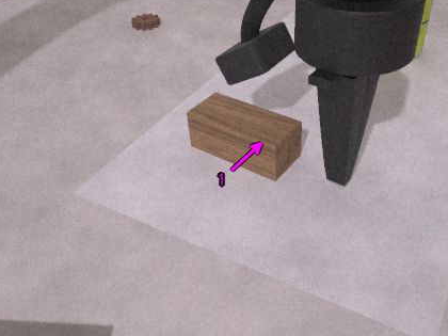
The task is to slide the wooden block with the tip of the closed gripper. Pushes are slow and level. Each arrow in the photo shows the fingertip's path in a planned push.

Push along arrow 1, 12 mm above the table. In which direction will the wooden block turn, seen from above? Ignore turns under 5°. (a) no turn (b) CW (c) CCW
c
